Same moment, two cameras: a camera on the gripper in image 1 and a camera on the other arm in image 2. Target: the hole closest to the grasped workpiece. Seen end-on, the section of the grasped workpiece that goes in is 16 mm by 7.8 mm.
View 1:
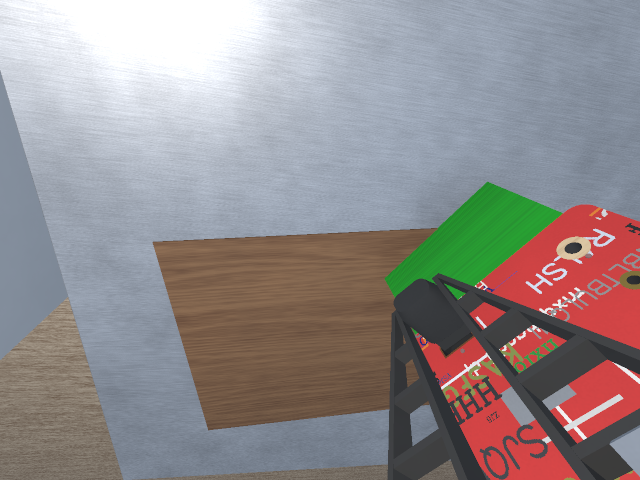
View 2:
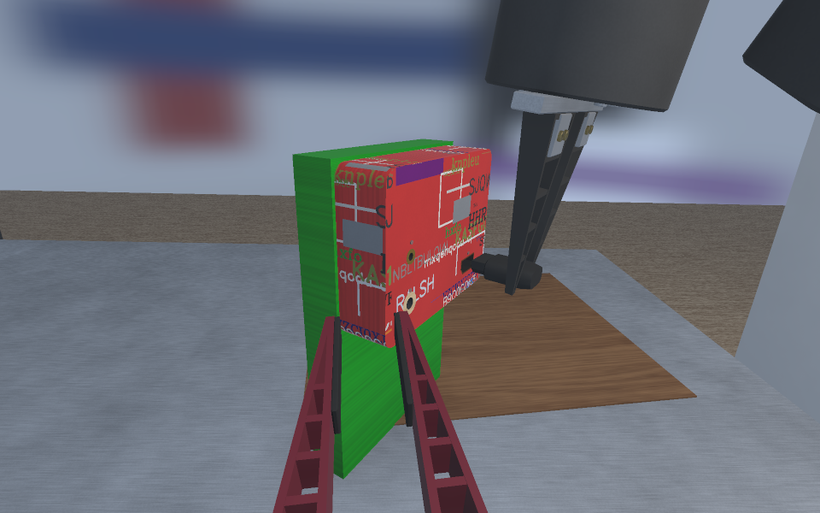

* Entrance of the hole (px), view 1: (454, 339)
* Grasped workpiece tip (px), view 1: (454, 334)
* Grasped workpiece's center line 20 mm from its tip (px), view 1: (430, 312)
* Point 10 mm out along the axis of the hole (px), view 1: (442, 330)
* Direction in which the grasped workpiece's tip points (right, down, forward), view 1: [0.71, 0.59, 0.39]
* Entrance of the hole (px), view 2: (467, 263)
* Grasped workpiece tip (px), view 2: (477, 262)
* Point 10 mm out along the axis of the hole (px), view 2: (482, 267)
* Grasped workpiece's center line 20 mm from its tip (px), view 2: (510, 271)
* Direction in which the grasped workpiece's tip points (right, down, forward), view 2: [-0.81, -0.22, 0.54]
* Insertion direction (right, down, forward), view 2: [-0.84, -0.20, 0.50]
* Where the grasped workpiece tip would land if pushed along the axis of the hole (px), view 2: (465, 259)
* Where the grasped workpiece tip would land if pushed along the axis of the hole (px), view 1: (464, 341)

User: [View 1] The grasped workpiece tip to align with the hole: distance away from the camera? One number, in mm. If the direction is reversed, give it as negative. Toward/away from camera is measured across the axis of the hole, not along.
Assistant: 4

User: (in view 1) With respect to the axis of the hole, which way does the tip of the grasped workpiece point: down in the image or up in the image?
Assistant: Down
